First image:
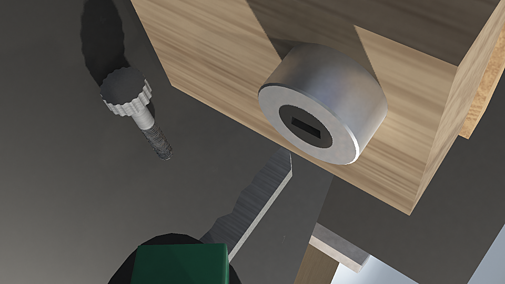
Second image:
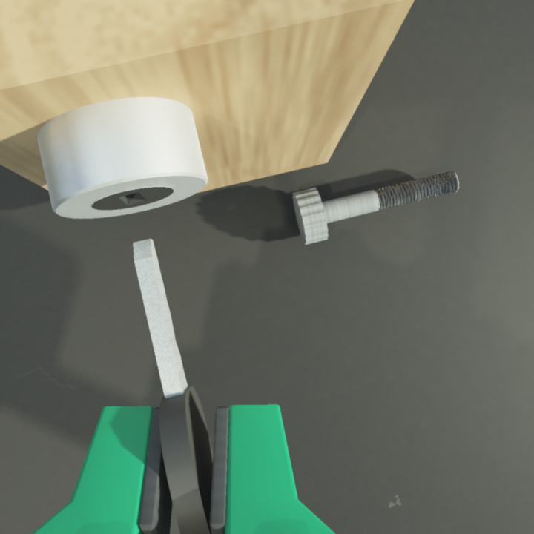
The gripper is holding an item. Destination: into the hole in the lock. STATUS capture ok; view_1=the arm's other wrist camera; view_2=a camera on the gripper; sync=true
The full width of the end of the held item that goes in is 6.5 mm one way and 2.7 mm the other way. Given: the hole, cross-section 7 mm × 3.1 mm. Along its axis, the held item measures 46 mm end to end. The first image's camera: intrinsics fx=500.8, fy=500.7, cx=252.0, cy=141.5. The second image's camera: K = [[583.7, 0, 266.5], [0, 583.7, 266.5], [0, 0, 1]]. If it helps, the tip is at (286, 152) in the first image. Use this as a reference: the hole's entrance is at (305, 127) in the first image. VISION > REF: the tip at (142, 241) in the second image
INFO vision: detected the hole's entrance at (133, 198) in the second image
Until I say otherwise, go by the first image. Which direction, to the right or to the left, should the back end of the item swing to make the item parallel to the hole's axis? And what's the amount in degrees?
0°
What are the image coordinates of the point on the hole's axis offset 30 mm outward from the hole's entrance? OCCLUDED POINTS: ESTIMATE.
(212, 252)
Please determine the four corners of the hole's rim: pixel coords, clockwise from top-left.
(289, 115), (320, 130), (320, 138), (291, 123)
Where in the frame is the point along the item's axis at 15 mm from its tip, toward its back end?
(240, 214)
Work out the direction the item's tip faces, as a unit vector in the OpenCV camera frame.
[0.58, -0.74, 0.33]
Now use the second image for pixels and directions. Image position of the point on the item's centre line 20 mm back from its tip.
(172, 370)
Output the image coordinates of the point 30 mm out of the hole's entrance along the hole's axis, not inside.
(177, 392)
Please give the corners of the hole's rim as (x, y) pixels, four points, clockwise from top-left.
(117, 197), (138, 192), (147, 200), (128, 204)
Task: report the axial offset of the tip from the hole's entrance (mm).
6.7
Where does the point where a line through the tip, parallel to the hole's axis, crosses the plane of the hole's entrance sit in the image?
(133, 198)
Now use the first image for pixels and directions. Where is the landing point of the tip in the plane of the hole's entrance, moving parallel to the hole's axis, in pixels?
(305, 127)
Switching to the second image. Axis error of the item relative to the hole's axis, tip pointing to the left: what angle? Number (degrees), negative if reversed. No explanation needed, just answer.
0
